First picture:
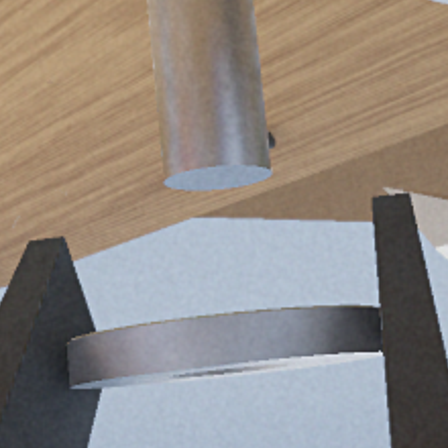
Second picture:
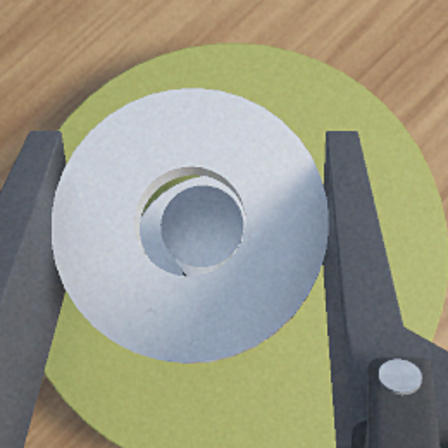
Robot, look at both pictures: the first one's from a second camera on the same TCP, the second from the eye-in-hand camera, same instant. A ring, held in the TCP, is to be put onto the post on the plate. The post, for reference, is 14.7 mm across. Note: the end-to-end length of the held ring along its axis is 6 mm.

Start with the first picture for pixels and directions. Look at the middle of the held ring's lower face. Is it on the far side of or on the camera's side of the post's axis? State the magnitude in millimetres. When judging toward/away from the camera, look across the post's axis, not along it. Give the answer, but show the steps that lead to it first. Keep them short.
Leading end at [227, 327], post at [218, 178]
Gap along the axis ≈ 20.5 mm
Pushed straight on, it lands at [212, 173]
Its miss has a component of 5.9 px towards the camera
Scale that way ≈ 1.61 px/mm
Offset = 5.9 / 1.61 = 3.7 mm
So: Camera's side, 3.7 mm
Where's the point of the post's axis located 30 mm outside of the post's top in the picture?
[240, 400]
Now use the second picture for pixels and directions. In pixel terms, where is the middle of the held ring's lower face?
[193, 227]
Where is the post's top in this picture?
[202, 225]
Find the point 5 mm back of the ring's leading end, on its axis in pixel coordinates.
[190, 221]
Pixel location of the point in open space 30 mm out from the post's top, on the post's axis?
[187, 190]
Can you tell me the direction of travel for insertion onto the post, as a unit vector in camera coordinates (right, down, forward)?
[0.00, 0.23, 0.97]
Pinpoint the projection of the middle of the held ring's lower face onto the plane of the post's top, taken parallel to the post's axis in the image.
[202, 246]
